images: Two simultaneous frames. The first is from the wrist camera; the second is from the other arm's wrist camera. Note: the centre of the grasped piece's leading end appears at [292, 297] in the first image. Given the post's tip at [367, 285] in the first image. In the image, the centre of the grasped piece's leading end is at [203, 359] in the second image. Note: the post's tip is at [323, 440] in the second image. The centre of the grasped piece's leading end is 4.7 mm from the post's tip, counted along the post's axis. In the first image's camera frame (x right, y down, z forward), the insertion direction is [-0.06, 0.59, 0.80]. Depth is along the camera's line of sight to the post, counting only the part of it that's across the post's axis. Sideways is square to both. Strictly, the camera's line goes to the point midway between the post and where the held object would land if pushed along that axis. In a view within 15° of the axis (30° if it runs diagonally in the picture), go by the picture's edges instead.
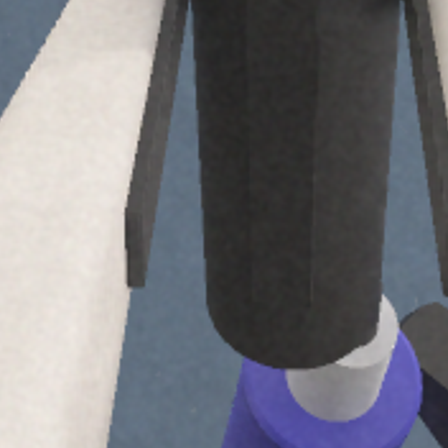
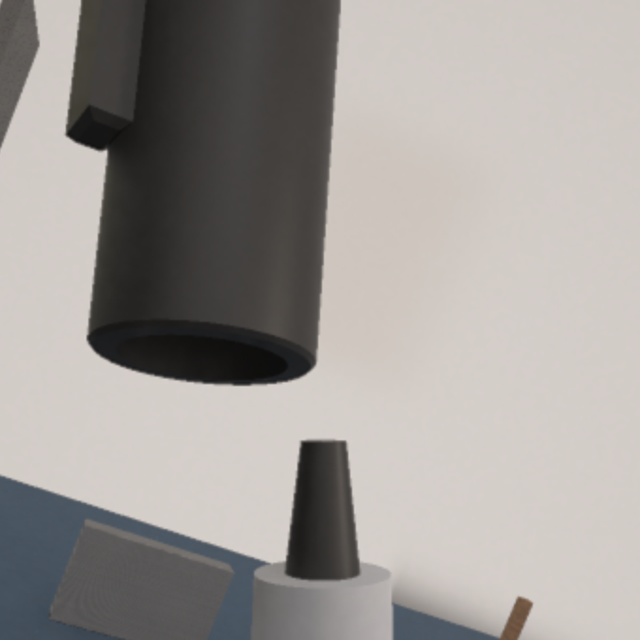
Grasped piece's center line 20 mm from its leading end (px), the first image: [294, 129]
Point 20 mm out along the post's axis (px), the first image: [411, 166]
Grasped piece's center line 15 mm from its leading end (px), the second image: [223, 129]
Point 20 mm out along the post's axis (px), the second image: [326, 83]
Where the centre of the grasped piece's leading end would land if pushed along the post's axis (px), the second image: [203, 437]
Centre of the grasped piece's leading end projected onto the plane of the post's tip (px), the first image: [285, 321]
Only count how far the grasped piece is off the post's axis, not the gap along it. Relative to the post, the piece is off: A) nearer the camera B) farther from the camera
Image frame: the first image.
A
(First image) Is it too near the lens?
Yes
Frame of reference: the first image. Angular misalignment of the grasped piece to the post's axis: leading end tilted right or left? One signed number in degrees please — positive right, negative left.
+9.6
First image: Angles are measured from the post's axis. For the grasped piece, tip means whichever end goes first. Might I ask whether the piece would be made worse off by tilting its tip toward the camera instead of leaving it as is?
Yes
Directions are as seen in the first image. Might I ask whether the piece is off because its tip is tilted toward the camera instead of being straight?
Yes
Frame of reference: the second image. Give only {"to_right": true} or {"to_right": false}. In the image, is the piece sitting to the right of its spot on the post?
{"to_right": false}
